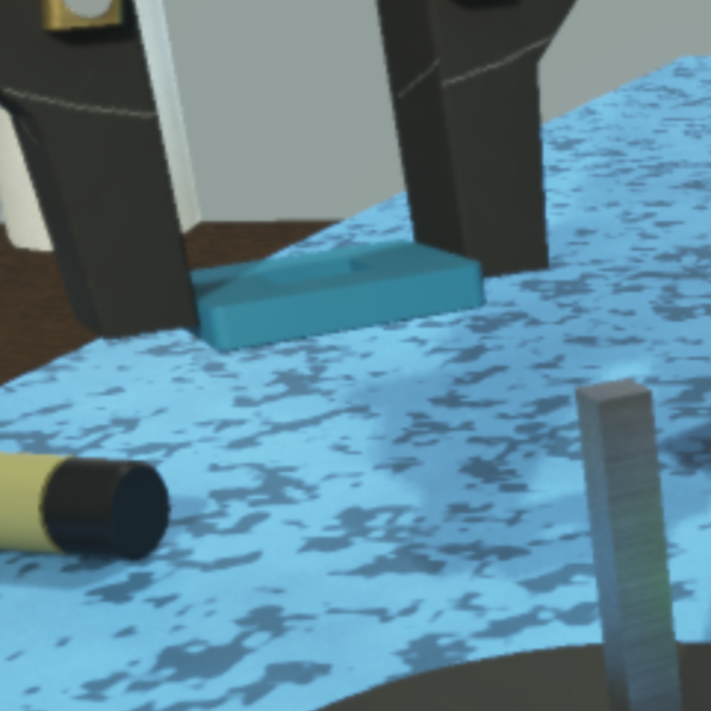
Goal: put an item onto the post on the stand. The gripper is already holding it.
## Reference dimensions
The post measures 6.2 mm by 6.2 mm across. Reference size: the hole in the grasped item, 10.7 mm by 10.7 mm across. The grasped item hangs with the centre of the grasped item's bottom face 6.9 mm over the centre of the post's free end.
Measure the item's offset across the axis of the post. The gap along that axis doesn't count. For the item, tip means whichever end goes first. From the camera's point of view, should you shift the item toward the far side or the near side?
The near side
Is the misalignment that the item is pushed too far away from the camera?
Yes
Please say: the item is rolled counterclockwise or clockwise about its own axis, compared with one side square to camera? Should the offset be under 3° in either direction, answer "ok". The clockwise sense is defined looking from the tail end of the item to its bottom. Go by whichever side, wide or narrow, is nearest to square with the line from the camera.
counterclockwise
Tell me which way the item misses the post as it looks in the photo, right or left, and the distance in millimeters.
Left, 29.4 millimeters
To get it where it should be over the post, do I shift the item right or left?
right
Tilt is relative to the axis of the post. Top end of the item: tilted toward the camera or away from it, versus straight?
Away
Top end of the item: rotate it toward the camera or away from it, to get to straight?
Toward
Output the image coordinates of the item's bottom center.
(322, 312)
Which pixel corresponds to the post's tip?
(613, 389)
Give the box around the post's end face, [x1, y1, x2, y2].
[574, 377, 651, 401]
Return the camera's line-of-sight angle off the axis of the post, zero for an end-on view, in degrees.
74°
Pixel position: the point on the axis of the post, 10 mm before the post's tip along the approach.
(603, 296)
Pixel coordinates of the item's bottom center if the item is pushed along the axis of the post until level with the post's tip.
(331, 372)
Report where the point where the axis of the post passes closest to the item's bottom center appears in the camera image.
(606, 325)
